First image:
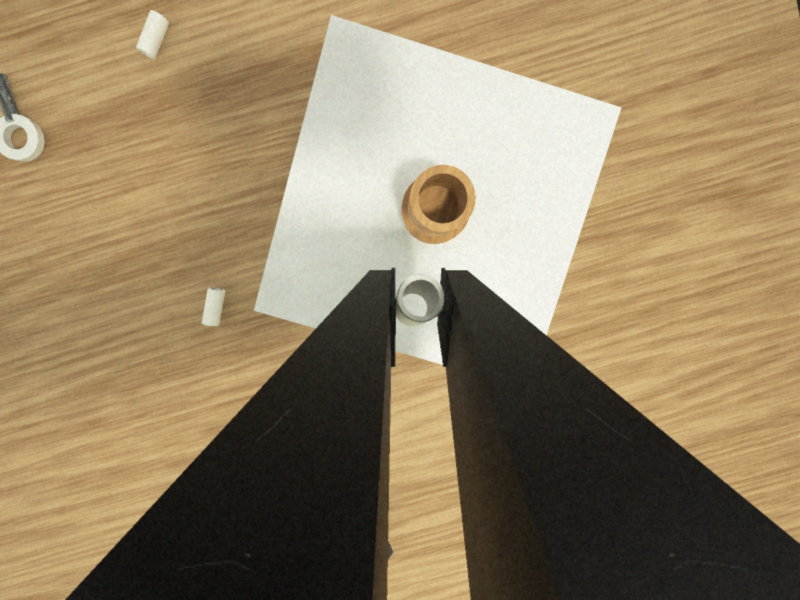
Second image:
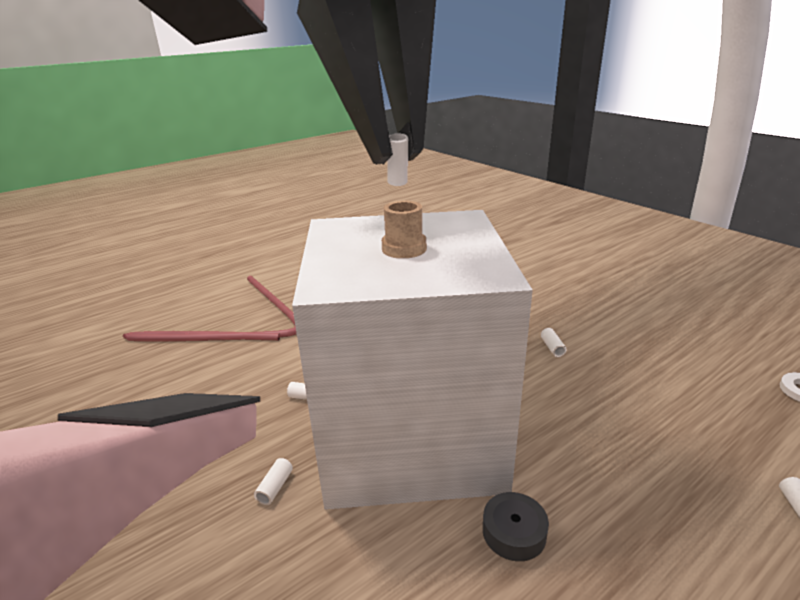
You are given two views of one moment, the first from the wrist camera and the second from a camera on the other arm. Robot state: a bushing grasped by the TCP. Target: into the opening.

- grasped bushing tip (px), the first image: (412, 307)
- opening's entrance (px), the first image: (443, 198)
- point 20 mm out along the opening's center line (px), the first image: (454, 181)
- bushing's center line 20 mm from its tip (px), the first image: (419, 299)
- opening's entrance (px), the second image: (402, 206)
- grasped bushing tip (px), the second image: (397, 181)
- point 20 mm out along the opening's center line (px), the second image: (401, 165)
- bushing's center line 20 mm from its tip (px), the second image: (397, 145)
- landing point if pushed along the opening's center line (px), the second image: (397, 187)
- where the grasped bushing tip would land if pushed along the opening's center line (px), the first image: (412, 306)

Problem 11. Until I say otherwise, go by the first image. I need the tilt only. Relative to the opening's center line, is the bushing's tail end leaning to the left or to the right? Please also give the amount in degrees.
right, 1.4°

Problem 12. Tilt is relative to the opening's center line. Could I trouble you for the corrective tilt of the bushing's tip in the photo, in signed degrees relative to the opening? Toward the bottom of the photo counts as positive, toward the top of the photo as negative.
-11.0°

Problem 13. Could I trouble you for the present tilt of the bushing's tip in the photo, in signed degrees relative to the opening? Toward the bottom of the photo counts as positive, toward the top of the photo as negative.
+11.0°

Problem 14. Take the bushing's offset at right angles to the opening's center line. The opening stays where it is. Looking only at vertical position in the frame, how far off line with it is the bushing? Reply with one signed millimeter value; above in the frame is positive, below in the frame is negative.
-30.6 mm

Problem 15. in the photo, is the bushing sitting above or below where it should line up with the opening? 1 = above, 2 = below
2

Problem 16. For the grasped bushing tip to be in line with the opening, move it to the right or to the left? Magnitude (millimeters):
right, 8.6 mm

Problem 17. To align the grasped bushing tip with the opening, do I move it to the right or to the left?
right

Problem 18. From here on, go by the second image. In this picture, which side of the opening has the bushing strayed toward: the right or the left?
It has strayed toward the left.

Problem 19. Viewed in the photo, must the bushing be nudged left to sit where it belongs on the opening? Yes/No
No

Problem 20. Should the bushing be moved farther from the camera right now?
No

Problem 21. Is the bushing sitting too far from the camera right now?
Yes
